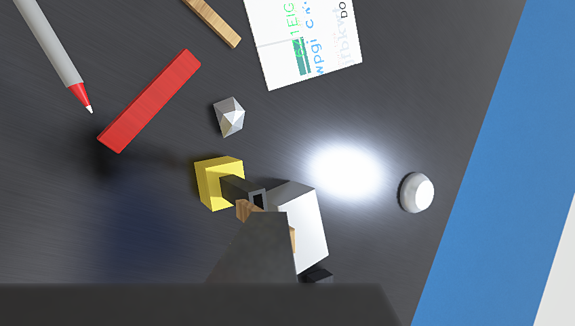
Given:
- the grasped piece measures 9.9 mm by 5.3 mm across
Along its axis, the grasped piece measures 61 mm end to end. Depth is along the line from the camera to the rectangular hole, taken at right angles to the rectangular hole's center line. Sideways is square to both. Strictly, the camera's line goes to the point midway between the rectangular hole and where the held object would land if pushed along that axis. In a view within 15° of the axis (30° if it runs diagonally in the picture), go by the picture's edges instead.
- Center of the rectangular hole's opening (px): (258, 202)
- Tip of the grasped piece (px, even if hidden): (240, 207)
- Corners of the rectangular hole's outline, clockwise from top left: (252, 195), (261, 193), (263, 209), (255, 212)
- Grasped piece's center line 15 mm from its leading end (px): (249, 213)
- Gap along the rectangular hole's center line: 0.5 mm
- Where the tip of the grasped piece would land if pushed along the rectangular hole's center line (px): (239, 207)
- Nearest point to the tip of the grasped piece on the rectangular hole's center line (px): (258, 203)

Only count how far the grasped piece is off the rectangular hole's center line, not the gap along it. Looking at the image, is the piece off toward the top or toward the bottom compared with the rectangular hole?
It's off toward the bottom of the image.

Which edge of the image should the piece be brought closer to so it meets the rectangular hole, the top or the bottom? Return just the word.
top

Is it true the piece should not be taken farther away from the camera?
No

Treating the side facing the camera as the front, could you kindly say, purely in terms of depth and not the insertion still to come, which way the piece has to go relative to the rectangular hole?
Toward the back

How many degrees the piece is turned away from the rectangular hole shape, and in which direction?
7° clockwise

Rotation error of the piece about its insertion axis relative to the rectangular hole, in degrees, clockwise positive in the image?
+7

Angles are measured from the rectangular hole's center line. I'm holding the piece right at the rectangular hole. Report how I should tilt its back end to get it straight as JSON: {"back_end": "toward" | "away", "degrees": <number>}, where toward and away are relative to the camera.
{"back_end": "away", "degrees": 5}

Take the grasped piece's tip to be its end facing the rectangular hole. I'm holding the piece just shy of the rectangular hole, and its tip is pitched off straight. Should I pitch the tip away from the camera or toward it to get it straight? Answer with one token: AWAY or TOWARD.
TOWARD
